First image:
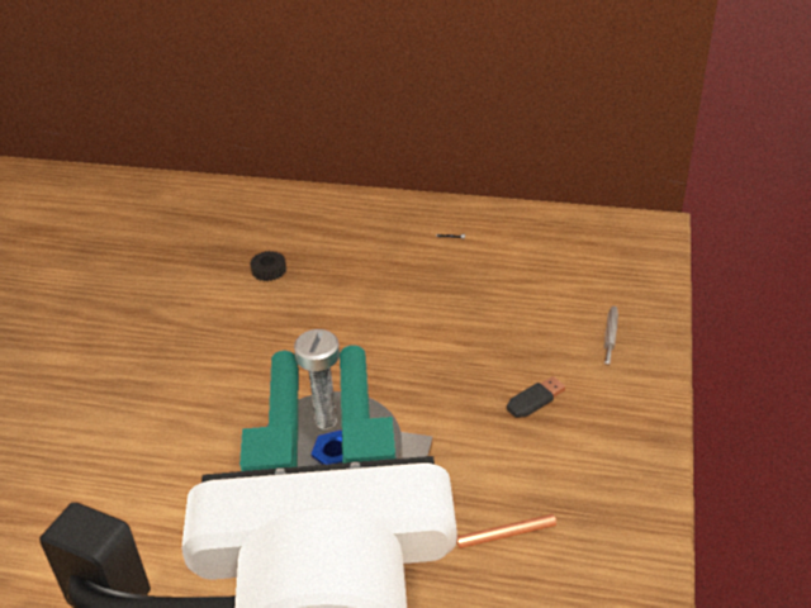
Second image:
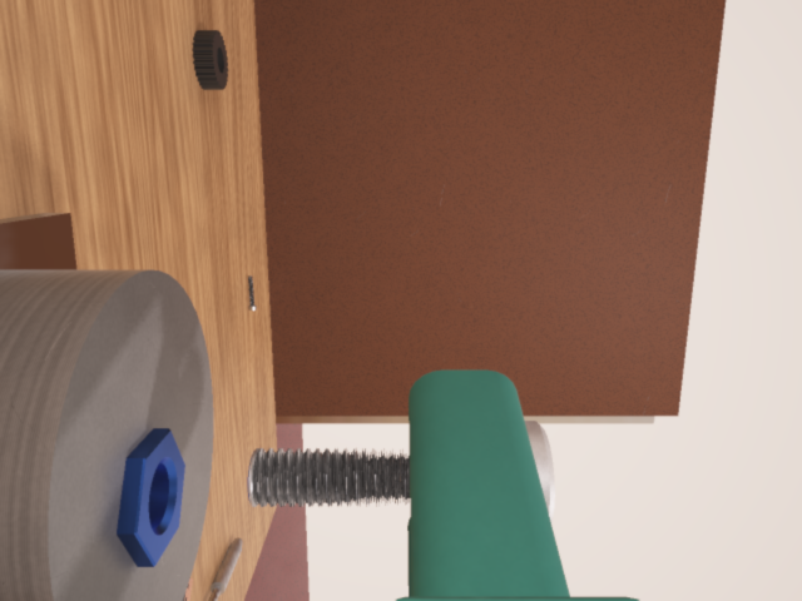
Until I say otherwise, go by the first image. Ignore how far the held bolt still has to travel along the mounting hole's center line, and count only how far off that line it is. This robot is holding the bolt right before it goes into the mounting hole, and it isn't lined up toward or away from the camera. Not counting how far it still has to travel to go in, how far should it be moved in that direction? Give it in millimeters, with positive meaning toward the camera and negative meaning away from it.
+2.5 mm

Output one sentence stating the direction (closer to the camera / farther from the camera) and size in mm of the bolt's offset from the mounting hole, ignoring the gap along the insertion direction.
The bolt is 2.5 mm farther from the camera.

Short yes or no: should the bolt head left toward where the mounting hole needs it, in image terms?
No
